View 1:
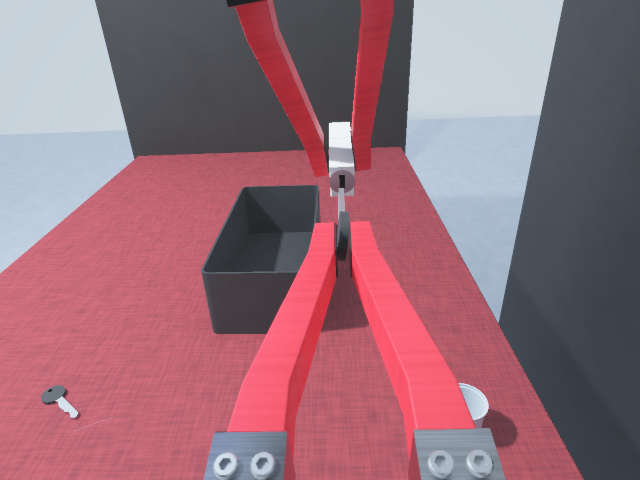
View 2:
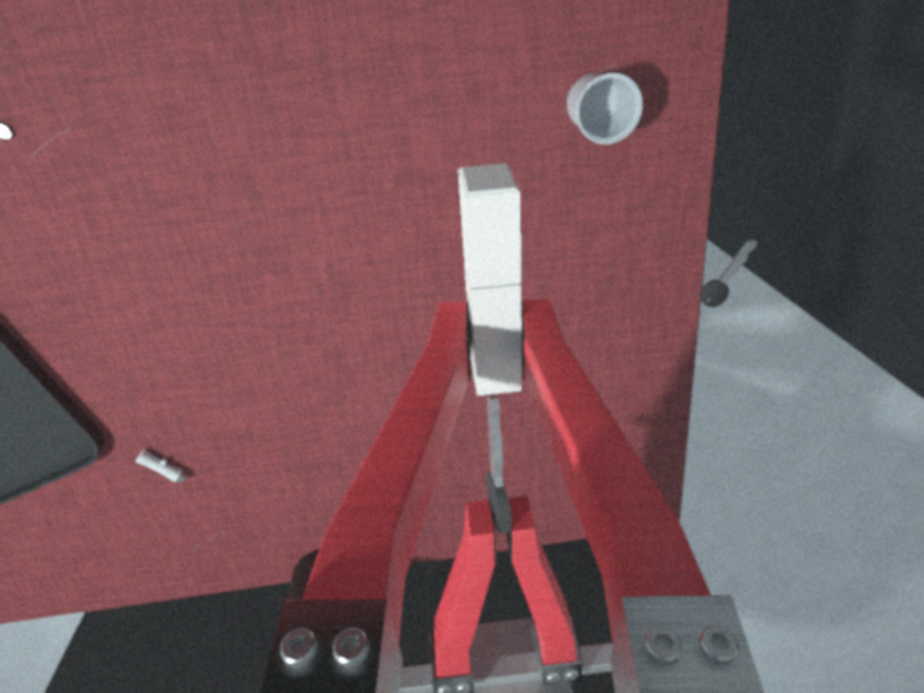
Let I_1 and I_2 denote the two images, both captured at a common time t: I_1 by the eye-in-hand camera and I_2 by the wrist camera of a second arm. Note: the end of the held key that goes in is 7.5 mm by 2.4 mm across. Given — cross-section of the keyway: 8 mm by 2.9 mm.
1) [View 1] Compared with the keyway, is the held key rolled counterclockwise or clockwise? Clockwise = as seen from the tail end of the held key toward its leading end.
clockwise
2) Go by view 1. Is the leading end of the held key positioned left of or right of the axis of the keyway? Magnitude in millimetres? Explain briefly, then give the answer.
Leading end at (340, 191), keyway at (342, 181)
Gap along the axis ≈ 8.8 mm
Pushed straight in, it lands at (340, 182)
Its miss has a component of 1.7 px left
Scale that way ≈ 1.95 px/mm
Offset = 1.7 / 1.95 = 0.9 mm
So: left, 0.9 mm
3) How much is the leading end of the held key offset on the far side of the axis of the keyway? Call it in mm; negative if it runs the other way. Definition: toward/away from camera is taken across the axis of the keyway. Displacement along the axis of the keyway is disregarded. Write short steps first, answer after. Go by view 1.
View 1: leading end at (340, 191), keyway at (342, 181)
View 2: leading end at (493, 396), keyway at (495, 374)
Let g be the gap along the axis, d the offset away from view 1's camera, and s the offset to the right in view 1
s ≈ -0.9 mm
In view 1 it looks 4.5 mm out along the axis: 0.48 g + 0.88 d = 4.5
In view 2 it looks 6.7 mm out along the axis: 0.78 g - 0.62 d - 0.06 s = 6.7
Solving: g = 8.8 mm, d = 0.3 mm
So: +0.3
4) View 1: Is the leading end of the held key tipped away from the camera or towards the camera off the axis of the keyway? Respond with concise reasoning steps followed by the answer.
If it were straight, the held key would be seen about 30° from end-on
It's seen about 25° from end-on
Its tail end leans 30 - 25 = 5° towards the camera, so its leading end points away from the camera
So: away
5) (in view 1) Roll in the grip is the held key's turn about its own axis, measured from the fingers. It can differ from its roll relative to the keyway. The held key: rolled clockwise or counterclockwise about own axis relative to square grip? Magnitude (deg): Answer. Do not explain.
clockwise, 7°
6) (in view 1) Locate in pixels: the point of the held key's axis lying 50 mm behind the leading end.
(342, 243)
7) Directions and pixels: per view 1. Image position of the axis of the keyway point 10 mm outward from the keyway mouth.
(342, 191)
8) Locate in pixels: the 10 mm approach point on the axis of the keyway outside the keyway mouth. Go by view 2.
(496, 400)
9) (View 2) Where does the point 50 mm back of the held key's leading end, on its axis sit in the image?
(499, 514)
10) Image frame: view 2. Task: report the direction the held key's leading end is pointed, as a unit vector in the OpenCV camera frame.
[-0.07, -0.85, -0.52]
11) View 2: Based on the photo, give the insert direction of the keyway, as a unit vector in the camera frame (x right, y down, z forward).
[-0.06, -0.81, -0.59]
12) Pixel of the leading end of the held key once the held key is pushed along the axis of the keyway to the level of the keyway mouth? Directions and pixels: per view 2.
(492, 374)
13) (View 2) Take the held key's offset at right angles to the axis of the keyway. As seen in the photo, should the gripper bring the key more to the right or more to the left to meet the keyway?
It should bring it more to the right.
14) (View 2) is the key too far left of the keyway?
yes
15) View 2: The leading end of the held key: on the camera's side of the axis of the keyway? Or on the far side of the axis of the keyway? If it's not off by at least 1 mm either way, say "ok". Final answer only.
ok
